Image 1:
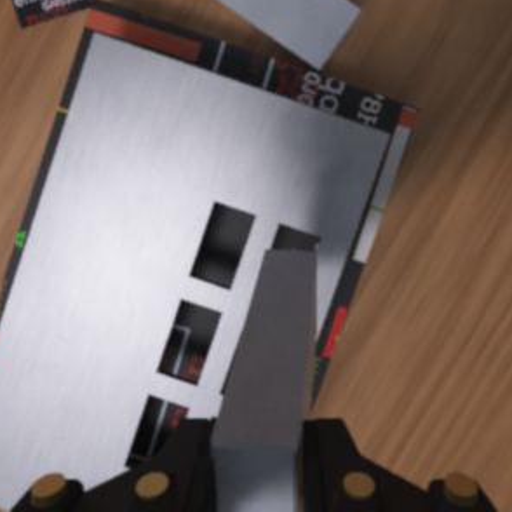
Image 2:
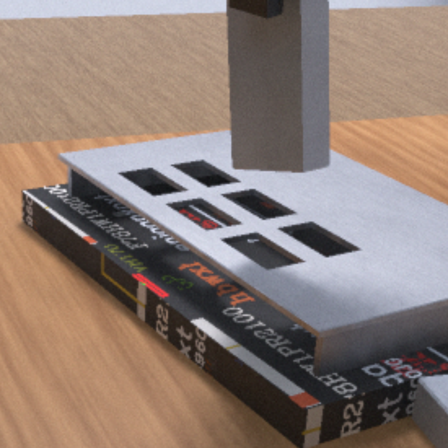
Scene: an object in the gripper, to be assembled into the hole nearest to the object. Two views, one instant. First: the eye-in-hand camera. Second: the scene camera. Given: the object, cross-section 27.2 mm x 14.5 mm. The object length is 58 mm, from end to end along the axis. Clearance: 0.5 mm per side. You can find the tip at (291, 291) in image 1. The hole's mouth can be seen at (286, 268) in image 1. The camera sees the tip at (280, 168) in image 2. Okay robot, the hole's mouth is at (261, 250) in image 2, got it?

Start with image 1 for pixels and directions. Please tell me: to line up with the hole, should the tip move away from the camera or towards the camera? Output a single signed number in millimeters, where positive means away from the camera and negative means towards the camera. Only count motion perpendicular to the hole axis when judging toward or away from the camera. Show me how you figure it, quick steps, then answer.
Image 1: tip at (291, 291), hole at (286, 268)
Image 2: tip at (280, 168), hole at (261, 250)
Let g be the gap along the axis, d the offset away from image 1's camera, and s the offset to the right in image 1
s ≈ 1.7 mm
In image 1 it looks 6.2 mm out along the axis: 0.38 g + 0.92 d - 0.01 s = 6.2
In image 2 it looks 25.8 mm out along the axis: 0.92 g + 0.23 d - 0.31 s = 25.8
Solving: g = 30.0 mm, d = -5.6 mm
Answer: 5.6
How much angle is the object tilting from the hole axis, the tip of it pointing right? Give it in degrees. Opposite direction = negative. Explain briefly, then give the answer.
Tip at (291, 291)
50 mm back along its center line: (262, 465)
If it were straight, that would be at (289, 417)
The difference has a component of 25.8 px left
At about 5.47 px/mm, that's 25.8 / 5.47 = 4.7 mm
Its tail end leans asin(4.7 / 50) = 5° that way, so its tip points right
Answer: 5
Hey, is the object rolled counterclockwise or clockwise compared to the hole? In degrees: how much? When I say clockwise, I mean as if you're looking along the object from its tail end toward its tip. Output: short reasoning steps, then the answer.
Across its tip, its midline runs from (268, 289) to (314, 293)
Matched to the hole, that would run from (270, 283) to (313, 299)
So it's rolled about 18° counterclockwise
Answer: 18° counterclockwise
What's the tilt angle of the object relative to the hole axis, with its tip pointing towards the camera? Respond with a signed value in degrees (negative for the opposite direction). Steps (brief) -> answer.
If it were straight, the object would be seen about 25° from end-on
It's seen about 37° from end-on
Its tail end leans 37 - 25 = 12° away from the camera, so its tip points towards the camera
Answer: 12
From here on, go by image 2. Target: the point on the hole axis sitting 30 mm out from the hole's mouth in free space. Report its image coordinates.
(269, 162)
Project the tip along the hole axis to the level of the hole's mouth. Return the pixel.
(272, 256)
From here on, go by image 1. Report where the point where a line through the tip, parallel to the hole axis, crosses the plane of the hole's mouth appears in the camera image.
(292, 252)
